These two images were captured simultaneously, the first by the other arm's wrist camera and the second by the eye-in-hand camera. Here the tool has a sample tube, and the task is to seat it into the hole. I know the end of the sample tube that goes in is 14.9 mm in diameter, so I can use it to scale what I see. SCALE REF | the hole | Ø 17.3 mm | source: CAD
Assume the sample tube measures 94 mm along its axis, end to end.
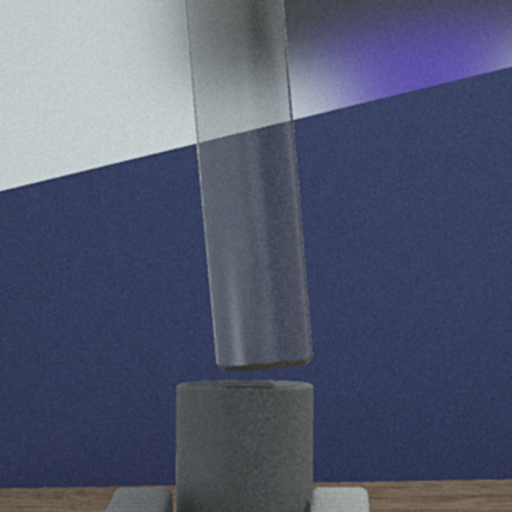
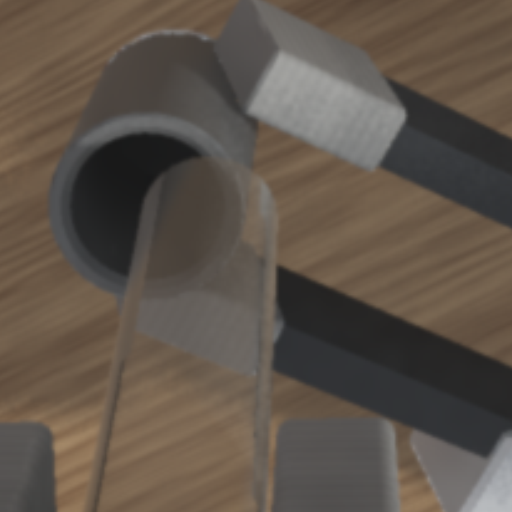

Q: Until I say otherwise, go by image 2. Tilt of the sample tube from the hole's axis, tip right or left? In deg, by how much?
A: 2° left
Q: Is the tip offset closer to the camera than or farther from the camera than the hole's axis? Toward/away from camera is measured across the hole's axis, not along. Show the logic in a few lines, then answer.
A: Image 2: tip at (210, 216), hole at (146, 209)
Image 1: tip at (265, 365), hole at (245, 383)
Let g be the gap along the axis, d the offset away from image 2's camera, and s the offset to the right in image 2
s ≈ 7.0 mm
In image 2 it looks -1.2 mm out along the axis: 0.3 g + 0.95 d - 0.05 s = -1.2
In image 1 it looks 2.8 mm out along the axis: 1.0 g - 0.01 d - 0.06 s = 2.8
Solving: g = 3.2 mm, d = -1.9 mm
Answer: Closer
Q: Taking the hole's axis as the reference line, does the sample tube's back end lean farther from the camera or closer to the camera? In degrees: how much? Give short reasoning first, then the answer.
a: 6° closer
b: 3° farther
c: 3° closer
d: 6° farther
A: If it were straight, the sample tube would be seen about 17° from end-on
It's seen about 23° from end-on
Its back end leans 23 - 17 = 6° farther from the camera, so its tip points closer to the camera
Answer: d
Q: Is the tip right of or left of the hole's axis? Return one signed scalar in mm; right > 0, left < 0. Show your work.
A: Tip at (210, 216), hole at (146, 209)
Gap along the axis ≈ 3.2 mm
Pushed straight in, it lands at (212, 208)
Its miss has a component of 63.1 px right
Scale that way ≈ 9.01 px/mm
Offset = 63.1 / 9.01 = 7.0 mm
Answer: 7.0
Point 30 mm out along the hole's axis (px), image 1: (246, 198)
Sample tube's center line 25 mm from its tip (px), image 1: (251, 205)
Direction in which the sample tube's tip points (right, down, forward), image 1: [0.08, 0.99, 0.08]
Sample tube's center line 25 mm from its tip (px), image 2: (198, 315)
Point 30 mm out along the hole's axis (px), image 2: (119, 298)
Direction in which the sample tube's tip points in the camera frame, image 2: [-0.05, -0.36, 0.93]
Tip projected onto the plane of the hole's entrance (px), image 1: (265, 386)
